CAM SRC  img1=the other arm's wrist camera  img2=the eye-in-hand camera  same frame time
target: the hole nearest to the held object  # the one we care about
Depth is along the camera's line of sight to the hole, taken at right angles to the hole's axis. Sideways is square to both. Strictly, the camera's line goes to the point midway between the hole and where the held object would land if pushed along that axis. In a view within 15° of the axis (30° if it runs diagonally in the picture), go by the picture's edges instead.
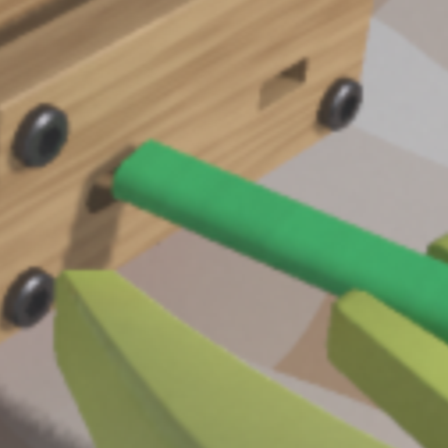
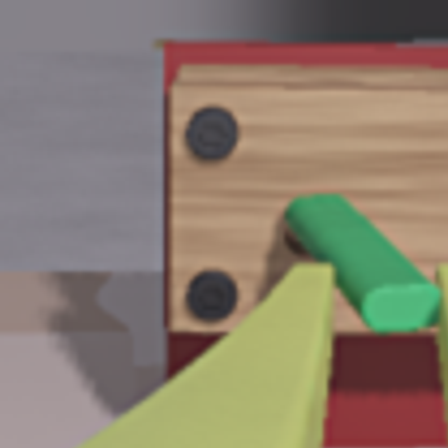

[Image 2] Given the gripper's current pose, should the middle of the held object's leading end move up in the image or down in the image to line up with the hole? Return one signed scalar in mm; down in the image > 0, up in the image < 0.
3.9
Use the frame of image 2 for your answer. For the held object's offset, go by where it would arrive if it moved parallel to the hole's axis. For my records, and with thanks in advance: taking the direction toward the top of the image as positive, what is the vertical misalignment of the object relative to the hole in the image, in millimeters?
+3.9 mm
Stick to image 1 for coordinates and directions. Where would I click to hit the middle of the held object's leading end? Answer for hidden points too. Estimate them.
(130, 167)
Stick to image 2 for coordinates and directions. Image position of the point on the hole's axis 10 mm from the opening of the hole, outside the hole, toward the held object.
(321, 257)
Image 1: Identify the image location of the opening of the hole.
(114, 185)
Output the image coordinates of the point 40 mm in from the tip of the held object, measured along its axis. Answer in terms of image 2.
(399, 303)
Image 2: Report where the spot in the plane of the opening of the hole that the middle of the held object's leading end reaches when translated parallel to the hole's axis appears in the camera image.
(317, 208)
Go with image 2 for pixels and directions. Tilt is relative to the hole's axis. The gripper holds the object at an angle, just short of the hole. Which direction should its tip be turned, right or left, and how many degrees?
Right, 10 degrees
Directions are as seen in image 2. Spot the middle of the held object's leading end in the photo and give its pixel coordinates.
(317, 212)
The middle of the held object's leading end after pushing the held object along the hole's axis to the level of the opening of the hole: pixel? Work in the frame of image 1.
(115, 157)
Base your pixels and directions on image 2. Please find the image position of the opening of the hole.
(319, 237)
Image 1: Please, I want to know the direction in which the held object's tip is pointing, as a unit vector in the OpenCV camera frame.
[-0.77, -0.34, 0.55]
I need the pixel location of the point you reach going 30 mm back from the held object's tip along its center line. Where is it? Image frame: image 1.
(393, 281)
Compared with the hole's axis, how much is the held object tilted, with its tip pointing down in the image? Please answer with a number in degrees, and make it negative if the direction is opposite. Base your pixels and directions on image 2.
-1
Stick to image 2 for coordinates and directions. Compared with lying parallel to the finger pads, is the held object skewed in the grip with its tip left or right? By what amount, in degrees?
Left, 14°
